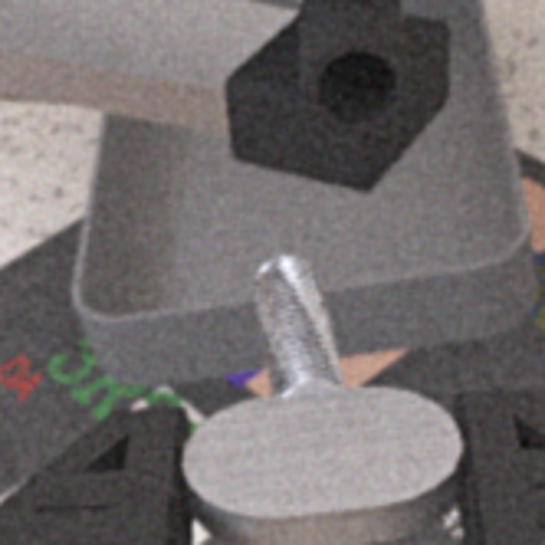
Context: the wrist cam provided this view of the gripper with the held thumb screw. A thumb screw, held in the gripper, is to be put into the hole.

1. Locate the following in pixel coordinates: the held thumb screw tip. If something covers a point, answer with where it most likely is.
(287, 283)
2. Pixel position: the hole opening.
(357, 88)
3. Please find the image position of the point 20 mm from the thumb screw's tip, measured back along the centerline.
(313, 416)
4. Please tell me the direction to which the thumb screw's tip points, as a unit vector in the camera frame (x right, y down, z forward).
[-0.13, -0.57, 0.81]
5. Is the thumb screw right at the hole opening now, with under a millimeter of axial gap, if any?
No
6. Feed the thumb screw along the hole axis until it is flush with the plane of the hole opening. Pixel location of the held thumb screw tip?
(286, 230)
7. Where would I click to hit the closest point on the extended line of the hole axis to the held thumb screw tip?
(362, 137)
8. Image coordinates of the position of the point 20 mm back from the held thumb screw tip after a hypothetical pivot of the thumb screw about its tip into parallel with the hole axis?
(289, 438)
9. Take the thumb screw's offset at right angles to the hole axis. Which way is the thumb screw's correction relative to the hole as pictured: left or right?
Right
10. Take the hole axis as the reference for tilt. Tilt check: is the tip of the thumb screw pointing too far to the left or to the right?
left
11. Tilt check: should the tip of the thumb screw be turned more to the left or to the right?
right
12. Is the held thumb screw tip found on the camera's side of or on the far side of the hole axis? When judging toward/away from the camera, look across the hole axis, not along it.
Far side
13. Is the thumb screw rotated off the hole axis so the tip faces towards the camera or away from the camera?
Away
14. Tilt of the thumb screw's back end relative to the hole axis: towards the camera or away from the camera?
Towards
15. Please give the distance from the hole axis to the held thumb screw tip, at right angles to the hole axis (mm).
15.9
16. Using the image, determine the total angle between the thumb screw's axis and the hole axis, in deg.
8
